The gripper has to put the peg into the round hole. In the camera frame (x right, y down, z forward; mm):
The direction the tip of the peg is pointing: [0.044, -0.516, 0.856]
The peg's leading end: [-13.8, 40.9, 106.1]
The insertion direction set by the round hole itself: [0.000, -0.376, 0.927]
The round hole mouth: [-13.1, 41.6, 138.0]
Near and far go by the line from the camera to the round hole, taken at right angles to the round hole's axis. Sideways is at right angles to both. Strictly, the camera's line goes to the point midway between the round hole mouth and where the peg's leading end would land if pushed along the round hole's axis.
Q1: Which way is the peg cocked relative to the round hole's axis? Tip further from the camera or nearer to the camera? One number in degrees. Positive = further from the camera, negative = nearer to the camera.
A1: -9

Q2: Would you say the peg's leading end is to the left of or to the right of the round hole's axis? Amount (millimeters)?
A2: left, 3 mm

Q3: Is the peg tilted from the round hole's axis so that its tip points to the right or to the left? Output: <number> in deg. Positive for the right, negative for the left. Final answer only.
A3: 1

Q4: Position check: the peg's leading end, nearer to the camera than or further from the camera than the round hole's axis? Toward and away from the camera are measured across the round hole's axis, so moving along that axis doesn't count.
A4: nearer
